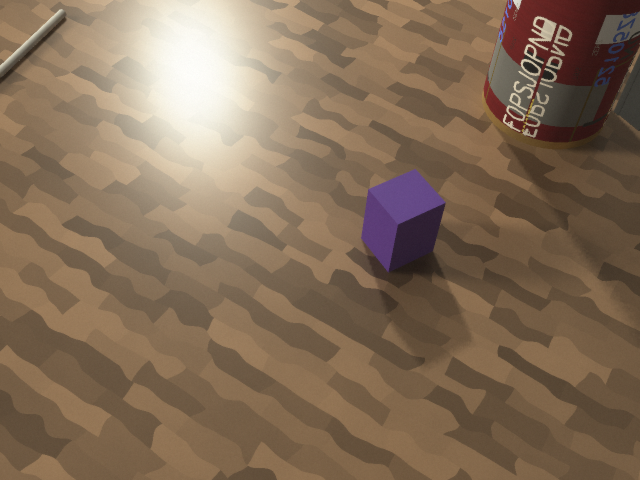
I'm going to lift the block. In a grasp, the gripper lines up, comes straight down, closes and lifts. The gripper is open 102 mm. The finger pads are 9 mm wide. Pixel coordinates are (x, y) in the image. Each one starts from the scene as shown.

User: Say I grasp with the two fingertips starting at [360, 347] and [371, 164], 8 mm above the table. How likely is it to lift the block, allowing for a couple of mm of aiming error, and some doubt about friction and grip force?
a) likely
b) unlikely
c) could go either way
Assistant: b

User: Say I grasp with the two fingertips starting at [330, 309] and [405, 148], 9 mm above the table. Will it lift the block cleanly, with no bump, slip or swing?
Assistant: No.

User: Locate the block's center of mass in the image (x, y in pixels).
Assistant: [401, 221]

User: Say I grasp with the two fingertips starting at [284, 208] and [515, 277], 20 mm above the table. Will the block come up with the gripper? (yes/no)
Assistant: no

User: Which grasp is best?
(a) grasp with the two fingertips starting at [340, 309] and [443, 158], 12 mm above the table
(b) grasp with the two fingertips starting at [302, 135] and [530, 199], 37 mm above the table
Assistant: (a)

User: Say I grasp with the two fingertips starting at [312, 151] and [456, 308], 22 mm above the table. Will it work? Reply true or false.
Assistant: true

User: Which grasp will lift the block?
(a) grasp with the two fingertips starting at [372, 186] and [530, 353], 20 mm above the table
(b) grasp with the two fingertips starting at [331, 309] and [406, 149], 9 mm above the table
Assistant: (a)

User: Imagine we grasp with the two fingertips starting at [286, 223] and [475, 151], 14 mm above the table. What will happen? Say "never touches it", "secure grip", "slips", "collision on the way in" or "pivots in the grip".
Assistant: never touches it
